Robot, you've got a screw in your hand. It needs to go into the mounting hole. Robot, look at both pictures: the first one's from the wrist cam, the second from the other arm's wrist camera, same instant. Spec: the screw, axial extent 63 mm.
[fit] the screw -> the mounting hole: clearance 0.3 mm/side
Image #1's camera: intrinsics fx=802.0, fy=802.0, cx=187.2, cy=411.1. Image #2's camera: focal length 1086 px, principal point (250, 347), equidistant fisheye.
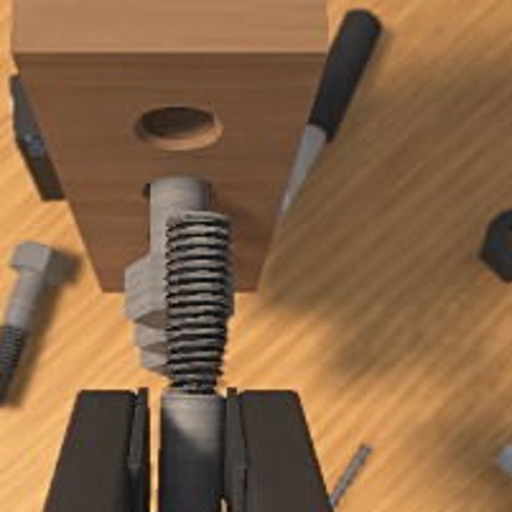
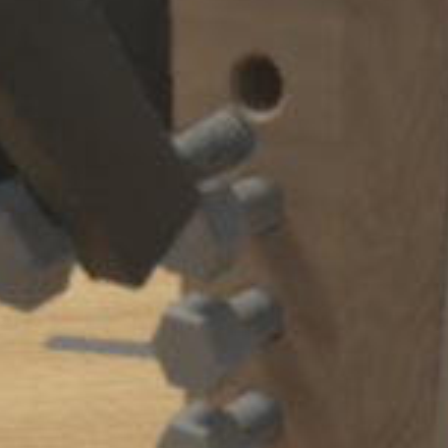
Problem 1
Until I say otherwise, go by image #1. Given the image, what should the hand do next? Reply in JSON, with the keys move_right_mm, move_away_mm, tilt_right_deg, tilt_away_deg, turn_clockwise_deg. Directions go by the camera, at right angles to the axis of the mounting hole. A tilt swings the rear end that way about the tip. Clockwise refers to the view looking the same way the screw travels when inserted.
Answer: {"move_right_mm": -3.7, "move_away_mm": -7.6, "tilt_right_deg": 2, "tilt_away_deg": -8, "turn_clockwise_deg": 0}
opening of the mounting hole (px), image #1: (177, 129)
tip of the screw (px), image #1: (199, 218)
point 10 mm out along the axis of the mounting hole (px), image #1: (177, 186)
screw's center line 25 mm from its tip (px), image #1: (194, 361)
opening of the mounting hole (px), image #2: (256, 85)
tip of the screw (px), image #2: (233, 134)
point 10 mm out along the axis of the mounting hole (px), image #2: (227, 93)
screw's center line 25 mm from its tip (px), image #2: (148, 177)
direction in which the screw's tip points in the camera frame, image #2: [0.62, -0.45, 0.64]
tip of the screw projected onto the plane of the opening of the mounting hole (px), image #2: (270, 122)
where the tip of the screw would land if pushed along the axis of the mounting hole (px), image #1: (199, 150)

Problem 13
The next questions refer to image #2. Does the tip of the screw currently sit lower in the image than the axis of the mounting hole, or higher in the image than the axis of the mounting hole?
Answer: lower

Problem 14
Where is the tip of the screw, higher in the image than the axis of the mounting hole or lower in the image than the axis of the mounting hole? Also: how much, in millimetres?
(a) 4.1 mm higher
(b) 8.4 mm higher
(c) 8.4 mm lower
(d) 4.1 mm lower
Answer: c

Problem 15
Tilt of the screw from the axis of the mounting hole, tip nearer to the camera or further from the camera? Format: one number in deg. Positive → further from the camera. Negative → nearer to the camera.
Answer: -4

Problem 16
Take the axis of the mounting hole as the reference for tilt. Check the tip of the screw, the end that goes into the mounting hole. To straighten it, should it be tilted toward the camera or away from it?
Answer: Away from it
